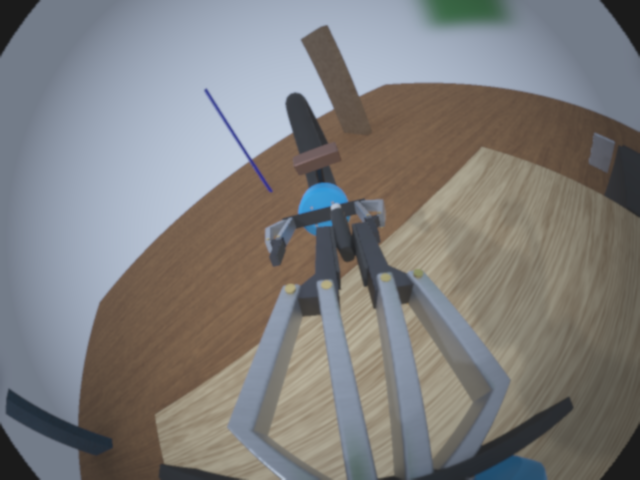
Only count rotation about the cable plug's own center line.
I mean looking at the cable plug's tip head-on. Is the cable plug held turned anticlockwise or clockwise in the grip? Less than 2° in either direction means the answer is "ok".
clockwise

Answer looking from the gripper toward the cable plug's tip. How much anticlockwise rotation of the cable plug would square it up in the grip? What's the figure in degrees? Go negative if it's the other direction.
-18

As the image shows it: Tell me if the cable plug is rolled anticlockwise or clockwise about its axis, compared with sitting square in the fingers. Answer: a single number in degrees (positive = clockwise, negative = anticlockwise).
-18

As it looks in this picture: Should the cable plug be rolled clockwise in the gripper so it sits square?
yes
